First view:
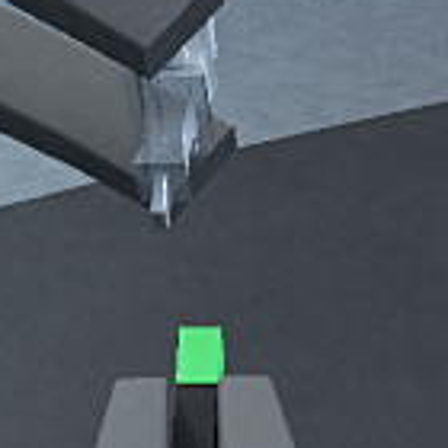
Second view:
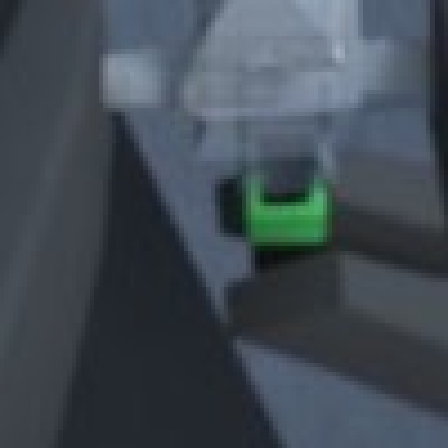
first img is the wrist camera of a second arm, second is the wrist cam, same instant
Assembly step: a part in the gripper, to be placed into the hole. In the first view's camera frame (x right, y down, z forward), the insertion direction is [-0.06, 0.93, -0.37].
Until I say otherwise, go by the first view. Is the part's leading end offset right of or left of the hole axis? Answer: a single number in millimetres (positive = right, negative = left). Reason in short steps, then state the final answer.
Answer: Tip at x=159, y=222, hole at x=202, y=342
Gap along the axis ≈ 18.7 mm
Pushed straight in, it lands at x=150, y=340
Its miss has a component of 52.2 px left
Scale that way ≈ 7.44 px/mm
Offset = 52.2 / 7.44 = 7.0 mm
Answer: -7.0
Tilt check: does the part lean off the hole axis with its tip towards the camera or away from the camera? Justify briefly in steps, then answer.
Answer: Tip at x=159, y=222
30 mm back along its center line: x=173, y=62
If it were straight, that would be at x=172, y=56
The difference has a component of 5.8 px away from the camera
At about 4.02 px/mm, that's 5.8 / 4.02 = 1.4 mm
Its rear end leans asin(1.4 / 30) = 3° that way, so its tip points towards the camera
Answer: Towards
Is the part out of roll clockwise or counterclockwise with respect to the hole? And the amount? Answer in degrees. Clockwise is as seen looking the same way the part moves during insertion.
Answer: Clockwise, 1°
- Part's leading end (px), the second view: x=290, y=185
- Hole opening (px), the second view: x=285, y=194
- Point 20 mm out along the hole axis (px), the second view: x=284, y=118
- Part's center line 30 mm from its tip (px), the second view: x=271, y=50
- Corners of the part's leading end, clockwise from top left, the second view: x=264, y=176, x=315, y=175, x=316, y=193, x=264, y=194
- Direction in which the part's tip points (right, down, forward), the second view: [0.06, 0.46, 0.89]
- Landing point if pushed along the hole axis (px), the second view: x=291, y=251
